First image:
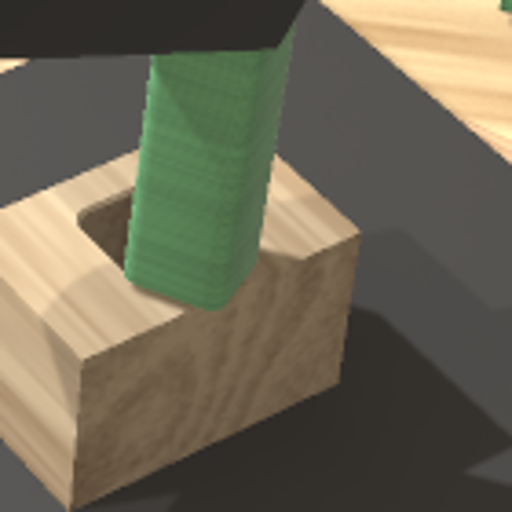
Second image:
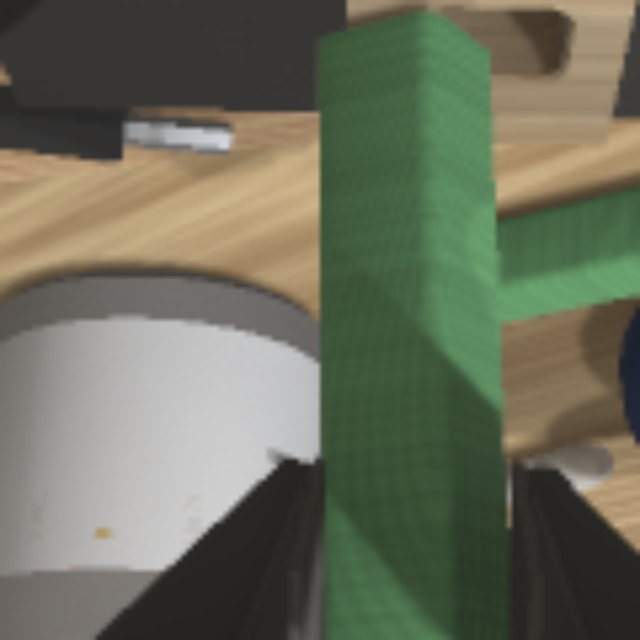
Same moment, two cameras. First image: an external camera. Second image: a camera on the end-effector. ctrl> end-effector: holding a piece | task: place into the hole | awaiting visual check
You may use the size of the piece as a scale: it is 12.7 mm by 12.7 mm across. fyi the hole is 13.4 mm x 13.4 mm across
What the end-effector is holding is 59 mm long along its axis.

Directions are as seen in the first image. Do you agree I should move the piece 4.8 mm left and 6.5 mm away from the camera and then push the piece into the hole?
No. Tilt the piece's back end 4.9 degrees toward the camera, pivoting on its tip. Turn it 29.0 degrees clockwise, as seen from its back end. Then make that move, and push it straight in.

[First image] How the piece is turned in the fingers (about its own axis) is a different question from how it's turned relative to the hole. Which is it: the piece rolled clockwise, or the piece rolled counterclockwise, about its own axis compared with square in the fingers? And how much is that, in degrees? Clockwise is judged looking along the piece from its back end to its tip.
28.9 degrees counterclockwise

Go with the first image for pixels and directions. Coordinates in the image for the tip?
(190, 266)

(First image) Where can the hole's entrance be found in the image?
(152, 229)

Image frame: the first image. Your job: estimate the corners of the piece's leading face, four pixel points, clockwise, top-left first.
(162, 220), (262, 255), (219, 315), (117, 278)

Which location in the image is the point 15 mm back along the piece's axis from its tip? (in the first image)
(205, 163)

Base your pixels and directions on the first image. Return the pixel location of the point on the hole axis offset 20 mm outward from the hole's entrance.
(165, 100)

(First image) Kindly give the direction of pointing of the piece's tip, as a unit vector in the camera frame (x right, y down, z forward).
[-0.04, 0.79, 0.61]

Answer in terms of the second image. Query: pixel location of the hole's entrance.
(492, 46)

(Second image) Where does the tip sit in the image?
(404, 48)

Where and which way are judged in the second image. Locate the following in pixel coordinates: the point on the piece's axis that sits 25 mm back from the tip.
(410, 310)

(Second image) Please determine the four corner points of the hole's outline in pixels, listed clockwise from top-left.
(420, 8), (571, 11), (560, 81), (419, 78)

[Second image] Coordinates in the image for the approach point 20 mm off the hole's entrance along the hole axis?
(491, 247)

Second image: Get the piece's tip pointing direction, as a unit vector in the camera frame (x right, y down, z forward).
[-0.02, -0.94, 0.33]

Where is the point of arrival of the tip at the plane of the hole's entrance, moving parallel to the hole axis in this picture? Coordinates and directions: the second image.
(404, 41)

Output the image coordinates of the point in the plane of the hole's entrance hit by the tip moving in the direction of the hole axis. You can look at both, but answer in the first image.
(189, 271)
